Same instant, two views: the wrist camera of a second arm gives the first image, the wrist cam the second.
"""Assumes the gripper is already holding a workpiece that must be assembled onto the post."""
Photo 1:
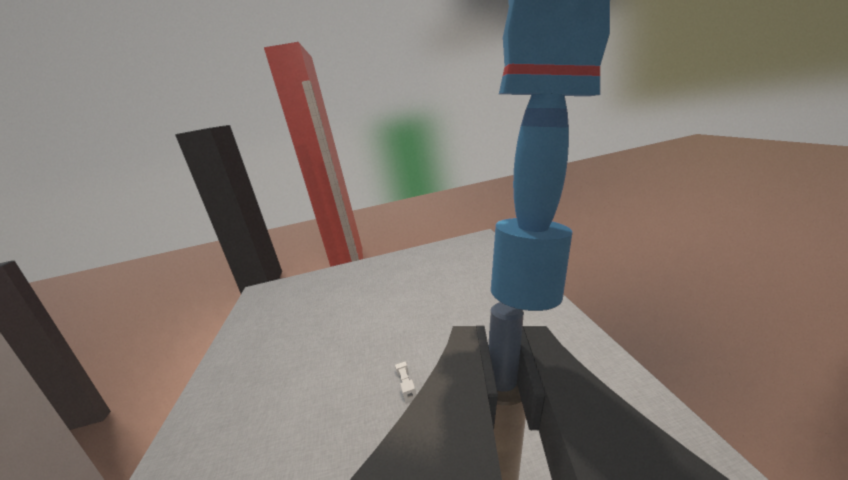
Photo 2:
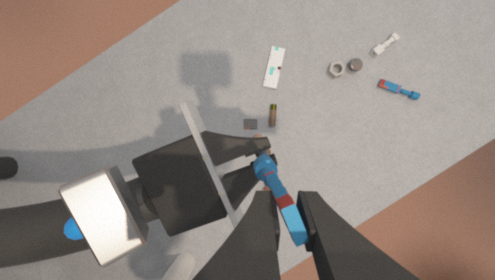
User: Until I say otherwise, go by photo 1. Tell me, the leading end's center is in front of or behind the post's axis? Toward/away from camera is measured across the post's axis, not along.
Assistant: In front

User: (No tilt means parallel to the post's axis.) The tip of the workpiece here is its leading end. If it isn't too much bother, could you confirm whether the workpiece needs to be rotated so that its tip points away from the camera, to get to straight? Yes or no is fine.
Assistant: Yes

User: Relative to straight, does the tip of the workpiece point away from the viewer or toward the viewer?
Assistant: toward

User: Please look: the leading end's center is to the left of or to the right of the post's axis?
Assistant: Right

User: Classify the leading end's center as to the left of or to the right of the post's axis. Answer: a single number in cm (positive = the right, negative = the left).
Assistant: 0.39

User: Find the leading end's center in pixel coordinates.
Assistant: [525, 294]

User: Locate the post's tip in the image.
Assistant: [507, 308]

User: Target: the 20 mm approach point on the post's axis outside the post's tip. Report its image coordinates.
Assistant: [513, 231]

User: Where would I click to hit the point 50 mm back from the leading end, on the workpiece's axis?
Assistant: [552, 55]

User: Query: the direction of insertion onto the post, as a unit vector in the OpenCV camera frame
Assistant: [0.00, 0.94, 0.35]

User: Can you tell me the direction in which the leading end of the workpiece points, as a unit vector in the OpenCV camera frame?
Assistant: [-0.02, 0.95, 0.31]

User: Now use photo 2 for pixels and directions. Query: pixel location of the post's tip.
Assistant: [265, 158]

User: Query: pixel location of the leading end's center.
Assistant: [263, 165]

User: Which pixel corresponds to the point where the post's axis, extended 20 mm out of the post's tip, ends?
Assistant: [267, 164]

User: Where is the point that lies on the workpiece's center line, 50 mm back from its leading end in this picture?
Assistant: [275, 188]

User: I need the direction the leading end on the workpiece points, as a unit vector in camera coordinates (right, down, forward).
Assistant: [-0.09, -0.13, 0.99]

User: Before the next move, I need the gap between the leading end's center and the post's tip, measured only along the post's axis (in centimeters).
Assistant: 0.58 cm

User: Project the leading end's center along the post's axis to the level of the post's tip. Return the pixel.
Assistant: [262, 163]

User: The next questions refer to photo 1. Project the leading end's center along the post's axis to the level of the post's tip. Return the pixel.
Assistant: [523, 316]

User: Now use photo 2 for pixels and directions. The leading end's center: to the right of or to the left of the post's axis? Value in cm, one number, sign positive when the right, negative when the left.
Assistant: -0.19
